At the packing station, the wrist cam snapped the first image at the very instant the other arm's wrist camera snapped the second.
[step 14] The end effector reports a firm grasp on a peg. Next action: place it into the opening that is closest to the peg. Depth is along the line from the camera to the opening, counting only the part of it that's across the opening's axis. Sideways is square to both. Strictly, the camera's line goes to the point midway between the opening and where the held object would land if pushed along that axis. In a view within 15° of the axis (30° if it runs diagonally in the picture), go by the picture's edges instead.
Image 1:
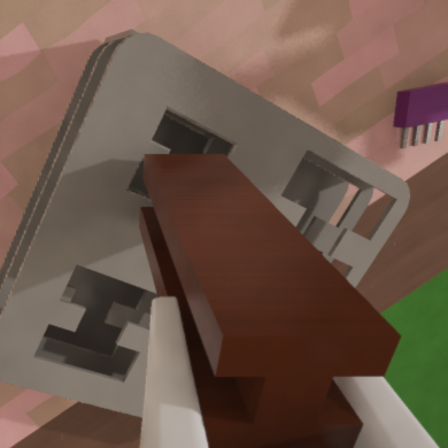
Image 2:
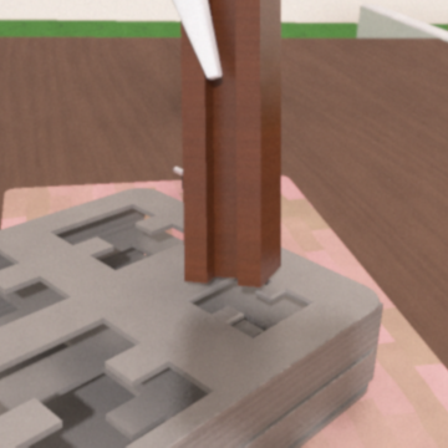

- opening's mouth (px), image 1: [182, 167]
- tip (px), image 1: [179, 192]
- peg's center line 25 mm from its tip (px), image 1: [191, 214]
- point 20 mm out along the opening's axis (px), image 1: [201, 175]
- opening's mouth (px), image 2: [249, 300]
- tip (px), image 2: [234, 273]
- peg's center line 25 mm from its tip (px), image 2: [234, 218]
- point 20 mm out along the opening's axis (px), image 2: [252, 260]
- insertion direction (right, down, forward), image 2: [-0.07, 0.94, 0.34]
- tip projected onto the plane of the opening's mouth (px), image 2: [233, 291]
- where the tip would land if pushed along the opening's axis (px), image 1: [171, 187]
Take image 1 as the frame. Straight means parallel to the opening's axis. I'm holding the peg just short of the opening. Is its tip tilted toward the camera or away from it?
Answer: Away from the camera.
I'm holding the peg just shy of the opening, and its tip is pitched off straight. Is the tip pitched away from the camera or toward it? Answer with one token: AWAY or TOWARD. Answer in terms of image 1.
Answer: AWAY
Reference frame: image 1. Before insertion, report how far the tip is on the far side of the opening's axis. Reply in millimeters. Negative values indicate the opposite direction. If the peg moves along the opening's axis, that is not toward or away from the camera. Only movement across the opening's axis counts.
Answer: -0.1
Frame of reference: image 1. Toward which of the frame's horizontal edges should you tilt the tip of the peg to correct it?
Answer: Toward the bottom edge
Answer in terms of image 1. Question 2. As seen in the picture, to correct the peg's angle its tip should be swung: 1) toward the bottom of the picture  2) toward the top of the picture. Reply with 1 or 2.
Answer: 1
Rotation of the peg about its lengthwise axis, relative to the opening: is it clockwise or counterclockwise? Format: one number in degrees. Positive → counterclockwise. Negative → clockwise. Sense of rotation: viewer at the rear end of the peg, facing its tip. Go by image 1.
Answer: 26
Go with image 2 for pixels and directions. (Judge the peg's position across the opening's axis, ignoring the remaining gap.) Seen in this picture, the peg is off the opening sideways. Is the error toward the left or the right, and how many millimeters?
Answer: Toward the left, 7.5 mm
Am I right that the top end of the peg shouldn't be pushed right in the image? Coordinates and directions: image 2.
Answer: No
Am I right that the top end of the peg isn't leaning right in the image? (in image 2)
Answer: Yes
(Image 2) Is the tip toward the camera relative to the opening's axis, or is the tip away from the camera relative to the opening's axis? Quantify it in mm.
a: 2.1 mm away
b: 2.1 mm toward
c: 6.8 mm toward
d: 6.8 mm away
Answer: d
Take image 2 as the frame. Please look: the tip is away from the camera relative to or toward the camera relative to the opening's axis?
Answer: away
